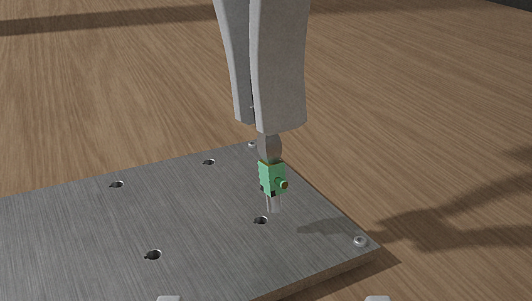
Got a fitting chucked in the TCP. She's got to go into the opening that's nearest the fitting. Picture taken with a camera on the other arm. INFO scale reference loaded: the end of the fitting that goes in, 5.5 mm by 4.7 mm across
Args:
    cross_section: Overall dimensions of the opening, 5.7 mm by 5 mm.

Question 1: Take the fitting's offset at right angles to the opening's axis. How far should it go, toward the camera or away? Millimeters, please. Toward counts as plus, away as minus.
-6.5 mm
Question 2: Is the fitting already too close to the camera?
Yes
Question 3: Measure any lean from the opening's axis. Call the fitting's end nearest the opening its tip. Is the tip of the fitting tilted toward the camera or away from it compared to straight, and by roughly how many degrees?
Toward the camera, 7°
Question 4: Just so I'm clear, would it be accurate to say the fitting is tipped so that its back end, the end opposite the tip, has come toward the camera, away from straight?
No
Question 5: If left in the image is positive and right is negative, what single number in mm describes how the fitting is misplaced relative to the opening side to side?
-5.4 mm
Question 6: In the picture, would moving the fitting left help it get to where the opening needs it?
Yes
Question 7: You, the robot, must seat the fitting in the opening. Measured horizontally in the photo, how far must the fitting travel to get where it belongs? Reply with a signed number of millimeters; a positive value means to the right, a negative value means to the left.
-5.4 mm
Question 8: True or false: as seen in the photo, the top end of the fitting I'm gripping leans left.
True
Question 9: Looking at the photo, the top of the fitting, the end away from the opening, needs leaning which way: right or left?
right
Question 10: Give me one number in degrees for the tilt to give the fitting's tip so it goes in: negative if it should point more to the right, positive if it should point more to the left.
+8°
